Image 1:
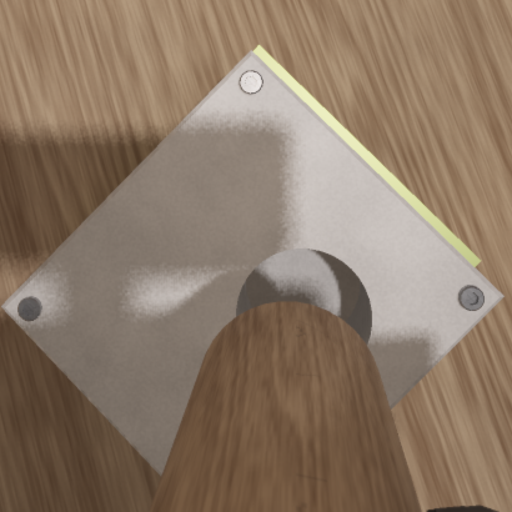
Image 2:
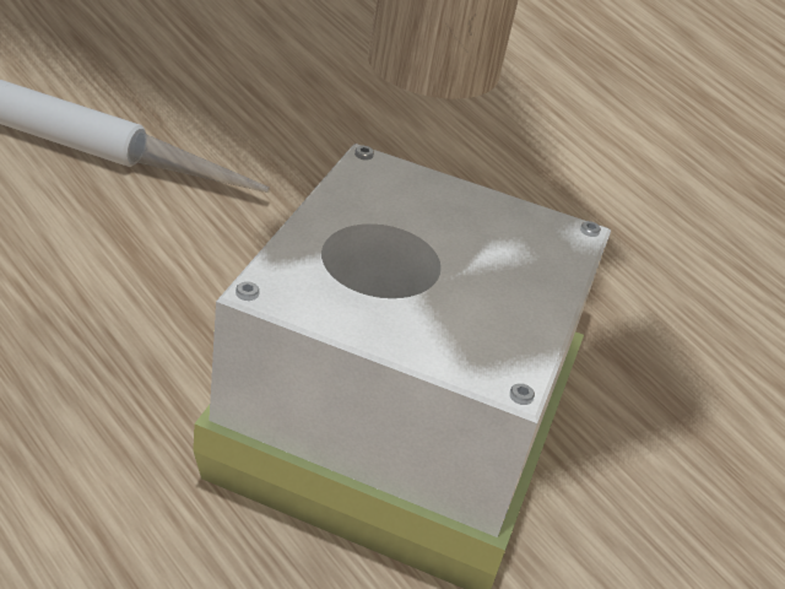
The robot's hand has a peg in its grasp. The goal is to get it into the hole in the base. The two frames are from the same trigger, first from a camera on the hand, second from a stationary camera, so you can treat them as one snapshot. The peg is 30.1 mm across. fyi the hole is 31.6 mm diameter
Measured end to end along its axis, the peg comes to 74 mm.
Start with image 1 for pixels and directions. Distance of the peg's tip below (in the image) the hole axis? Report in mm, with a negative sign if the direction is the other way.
-2.4
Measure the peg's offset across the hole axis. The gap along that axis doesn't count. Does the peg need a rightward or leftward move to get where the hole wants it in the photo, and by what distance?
Rightward, 2.8 mm
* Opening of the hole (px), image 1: (303, 317)
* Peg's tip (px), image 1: (289, 394)
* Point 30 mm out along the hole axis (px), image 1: (305, 358)
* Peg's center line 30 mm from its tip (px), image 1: (287, 481)
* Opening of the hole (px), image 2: (381, 259)
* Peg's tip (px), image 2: (433, 65)
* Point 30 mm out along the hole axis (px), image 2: (399, 162)
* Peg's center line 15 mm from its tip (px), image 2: (446, 2)
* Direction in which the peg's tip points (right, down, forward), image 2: [-0.15, 0.77, 0.62]
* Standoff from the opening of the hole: 57.0 mm
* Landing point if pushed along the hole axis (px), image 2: (395, 263)
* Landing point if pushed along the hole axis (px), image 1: (291, 306)
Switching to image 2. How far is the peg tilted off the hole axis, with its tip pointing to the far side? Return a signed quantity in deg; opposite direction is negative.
0
